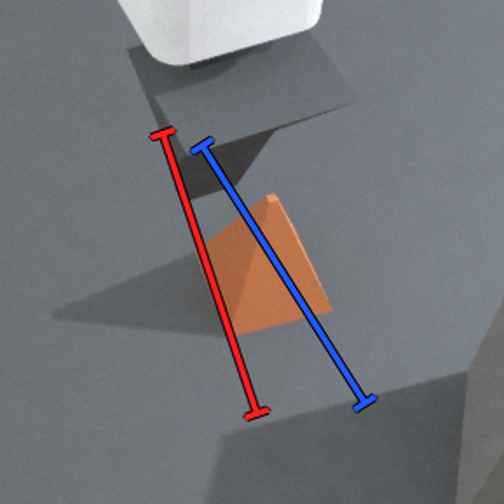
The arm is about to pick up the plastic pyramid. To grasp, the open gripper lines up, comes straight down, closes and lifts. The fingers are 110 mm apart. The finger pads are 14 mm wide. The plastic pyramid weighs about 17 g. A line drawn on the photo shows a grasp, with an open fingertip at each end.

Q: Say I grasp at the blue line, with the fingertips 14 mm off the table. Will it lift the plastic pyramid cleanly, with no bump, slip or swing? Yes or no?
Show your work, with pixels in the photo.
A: Open fingertips: [202, 145] and [364, 403]
Way in: clear.
The fingers overlap it by 28 mm from their tips.
Width at the pads: 25 mm
Once gripped, the pads press on it about 20° from head-on.
Weight: about 17 g
Center of mass: [264, 260], 2 mm horizontally from the middle of where it's gripped
The pads can hold that.
Answer: Yes
